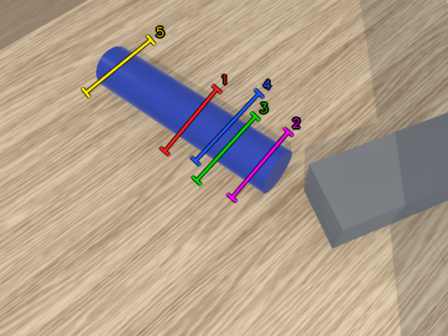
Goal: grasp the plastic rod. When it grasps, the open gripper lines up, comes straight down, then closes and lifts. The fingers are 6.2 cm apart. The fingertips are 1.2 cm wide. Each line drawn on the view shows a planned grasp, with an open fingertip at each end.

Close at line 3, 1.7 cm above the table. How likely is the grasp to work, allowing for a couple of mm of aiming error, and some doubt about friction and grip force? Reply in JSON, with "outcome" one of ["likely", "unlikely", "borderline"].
{"outcome": "likely"}
